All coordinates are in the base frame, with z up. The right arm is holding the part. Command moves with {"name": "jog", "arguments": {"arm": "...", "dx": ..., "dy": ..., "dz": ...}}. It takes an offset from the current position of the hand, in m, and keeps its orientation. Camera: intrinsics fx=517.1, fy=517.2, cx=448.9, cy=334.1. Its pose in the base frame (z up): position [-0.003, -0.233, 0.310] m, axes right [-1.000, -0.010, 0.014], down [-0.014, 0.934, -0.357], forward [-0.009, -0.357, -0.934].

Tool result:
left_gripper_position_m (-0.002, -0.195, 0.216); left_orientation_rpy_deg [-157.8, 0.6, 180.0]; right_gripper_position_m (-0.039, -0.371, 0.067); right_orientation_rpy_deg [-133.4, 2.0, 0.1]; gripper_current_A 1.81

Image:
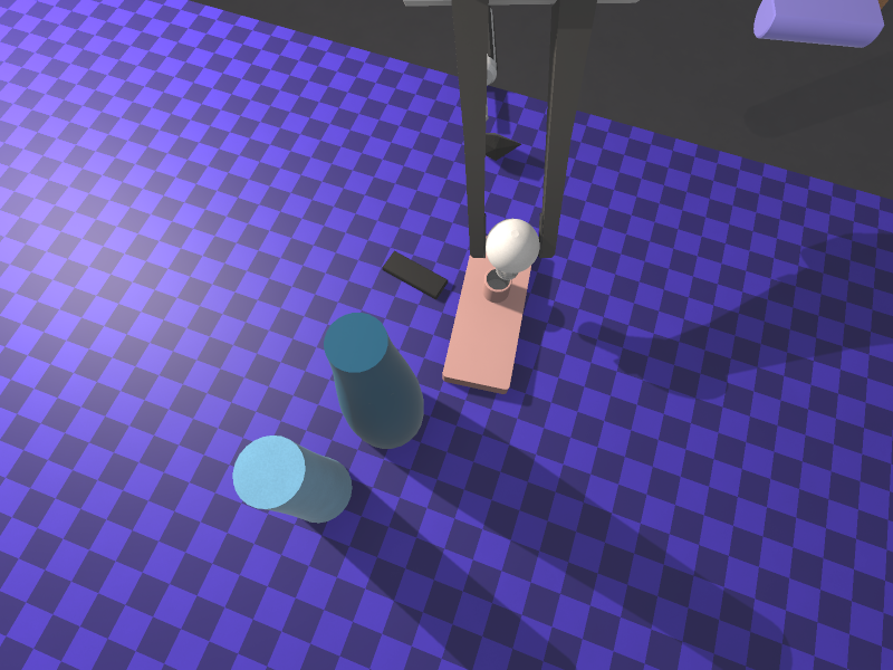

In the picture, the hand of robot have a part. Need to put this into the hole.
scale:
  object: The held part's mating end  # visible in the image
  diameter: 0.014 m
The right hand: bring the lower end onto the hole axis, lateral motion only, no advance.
{"name": "jog", "arguments": {"arm": "right", "dx": 0.004, "dy": 0.000, "dz": 0.000}}

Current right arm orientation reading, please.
[-133.4, 2.0, 0.1]

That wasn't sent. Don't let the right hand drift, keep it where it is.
{"name": "jog", "arguments": {"arm": "right", "dx": 0.000, "dy": 0.000, "dz": 0.000}}
